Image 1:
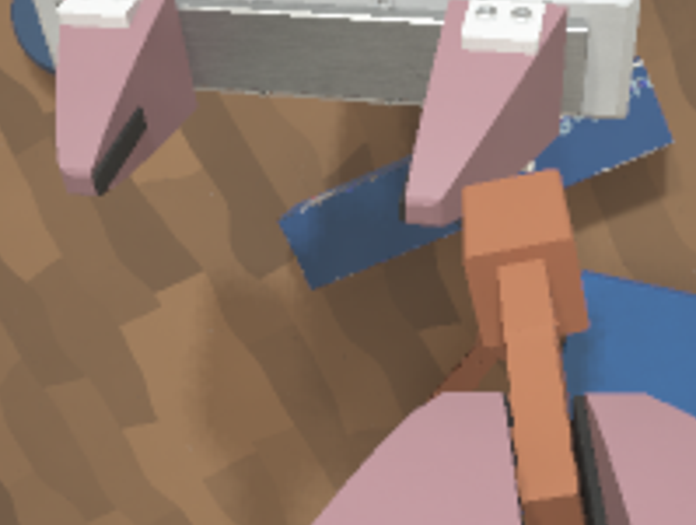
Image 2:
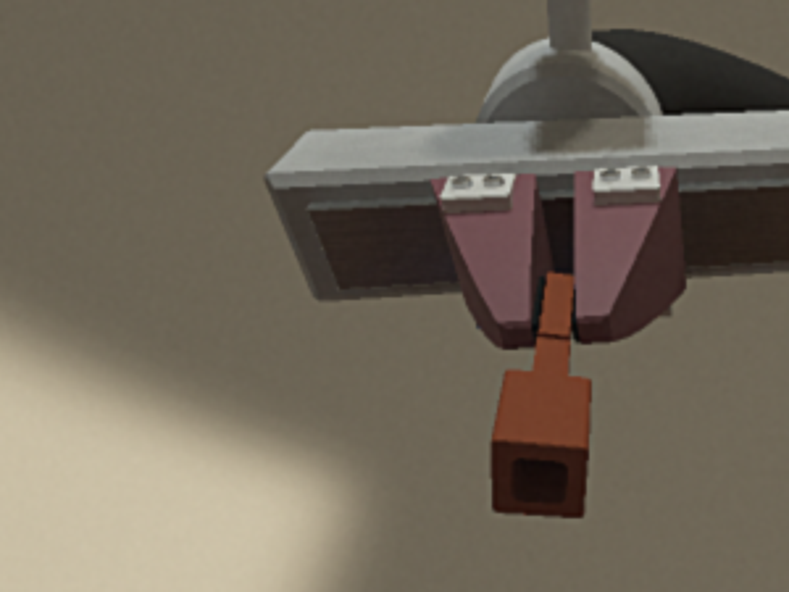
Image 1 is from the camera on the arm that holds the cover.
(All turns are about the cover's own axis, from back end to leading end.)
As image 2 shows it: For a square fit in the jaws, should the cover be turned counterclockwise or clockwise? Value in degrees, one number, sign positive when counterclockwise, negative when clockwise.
12
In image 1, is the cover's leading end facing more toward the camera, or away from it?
away
